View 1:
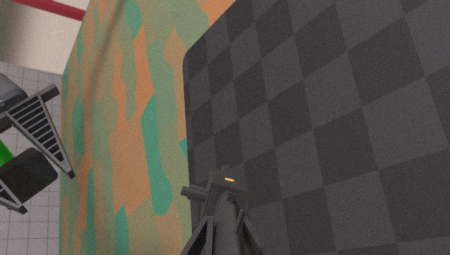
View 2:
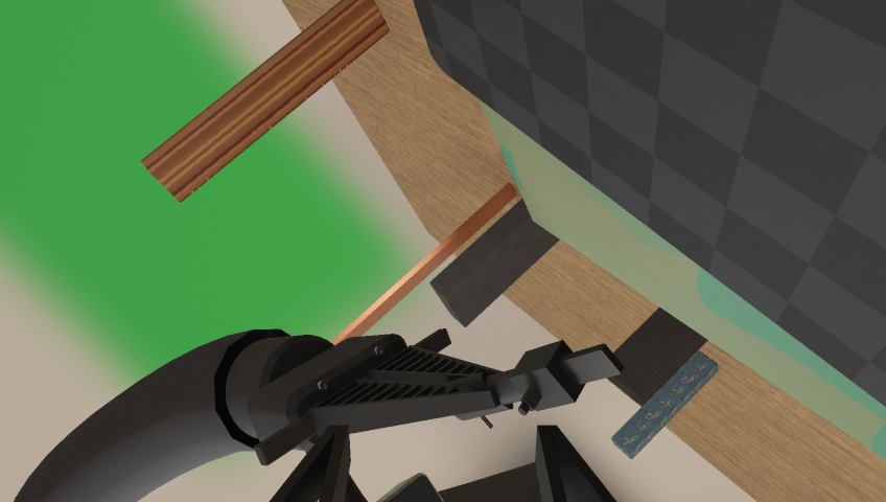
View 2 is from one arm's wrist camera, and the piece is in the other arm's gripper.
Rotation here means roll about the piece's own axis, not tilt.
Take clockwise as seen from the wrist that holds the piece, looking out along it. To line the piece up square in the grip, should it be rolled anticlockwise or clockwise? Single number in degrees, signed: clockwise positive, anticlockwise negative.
-16

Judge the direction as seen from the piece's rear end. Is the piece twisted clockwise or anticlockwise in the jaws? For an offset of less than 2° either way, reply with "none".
clockwise

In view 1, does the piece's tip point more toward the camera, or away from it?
away
